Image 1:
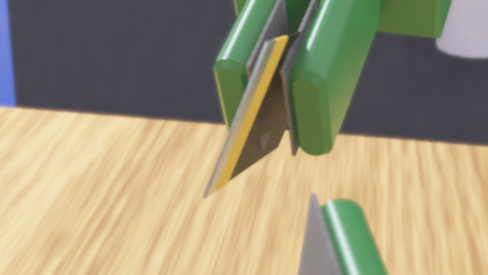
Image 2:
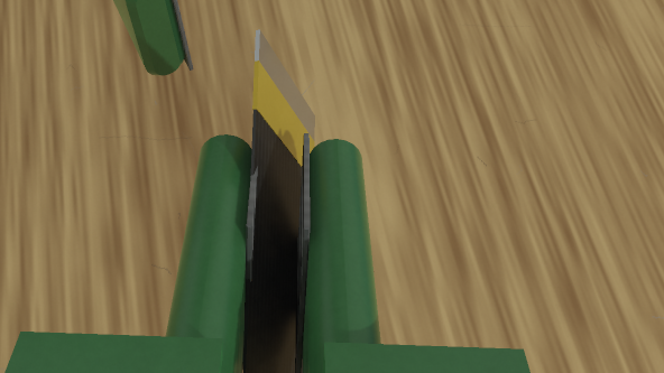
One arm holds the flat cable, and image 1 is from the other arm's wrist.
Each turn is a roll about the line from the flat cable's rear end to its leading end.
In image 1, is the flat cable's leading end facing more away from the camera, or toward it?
toward

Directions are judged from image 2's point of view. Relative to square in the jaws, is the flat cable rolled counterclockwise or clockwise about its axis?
counterclockwise

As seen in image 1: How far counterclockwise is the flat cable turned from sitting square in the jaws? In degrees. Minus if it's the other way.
-17

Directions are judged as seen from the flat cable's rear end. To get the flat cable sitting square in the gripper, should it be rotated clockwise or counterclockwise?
clockwise
